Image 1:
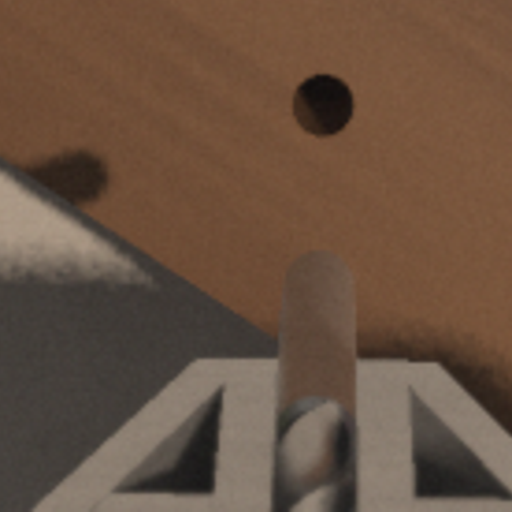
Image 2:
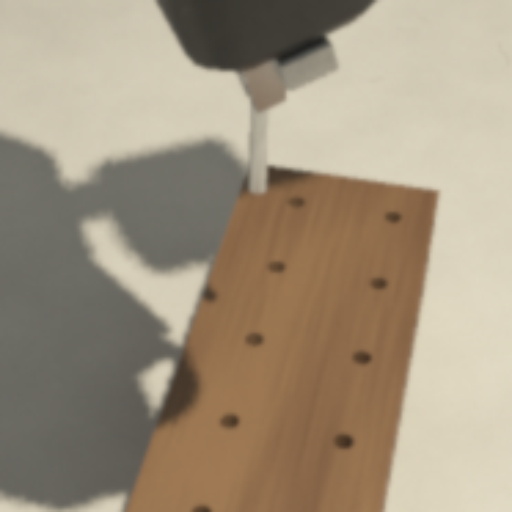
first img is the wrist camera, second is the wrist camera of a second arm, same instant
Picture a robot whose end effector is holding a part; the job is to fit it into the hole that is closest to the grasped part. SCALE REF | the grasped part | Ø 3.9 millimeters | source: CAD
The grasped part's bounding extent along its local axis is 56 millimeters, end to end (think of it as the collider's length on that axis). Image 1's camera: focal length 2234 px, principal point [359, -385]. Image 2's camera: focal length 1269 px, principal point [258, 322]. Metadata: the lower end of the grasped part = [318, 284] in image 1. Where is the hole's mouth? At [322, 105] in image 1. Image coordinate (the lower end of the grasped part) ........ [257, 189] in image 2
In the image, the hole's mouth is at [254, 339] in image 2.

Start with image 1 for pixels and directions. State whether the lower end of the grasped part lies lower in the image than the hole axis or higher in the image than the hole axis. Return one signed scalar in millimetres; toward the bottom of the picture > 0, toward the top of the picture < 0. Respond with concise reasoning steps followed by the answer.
Leading end at [318, 284], hole at [322, 105]
Gap along the axis ≈ 49.7 mm
Pushed straight in, it lands at [324, 105]
Its miss has a component of 0.1 px toward the bottom of the picture
Scale that way ≈ 13.16 px/mm
Offset = 0.1 / 13.16 = 0.0 mm
Answer: 0.0
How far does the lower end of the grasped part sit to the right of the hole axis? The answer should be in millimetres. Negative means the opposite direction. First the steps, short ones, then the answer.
Leading end at [318, 284], hole at [322, 105]
Gap along the axis ≈ 49.7 mm
Pushed straight in, it lands at [324, 105]
Its miss has a component of 1.3 px to the right
Scale that way ≈ 13.0 px/mm
Offset = 1.3 / 13.0 = 0.1 mm
Answer: +0.1
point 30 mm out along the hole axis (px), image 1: [319, 198]
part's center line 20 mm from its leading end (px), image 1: [316, 405]
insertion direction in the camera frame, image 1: [-0.01, 0.02, 1.00]
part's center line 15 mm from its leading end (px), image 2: [258, 136]
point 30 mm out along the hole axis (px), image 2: [256, 252]
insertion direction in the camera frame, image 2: [-0.02, 0.70, 0.71]
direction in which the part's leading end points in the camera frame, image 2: [-0.02, 0.70, 0.72]
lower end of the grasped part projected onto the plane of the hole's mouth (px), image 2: [254, 339]
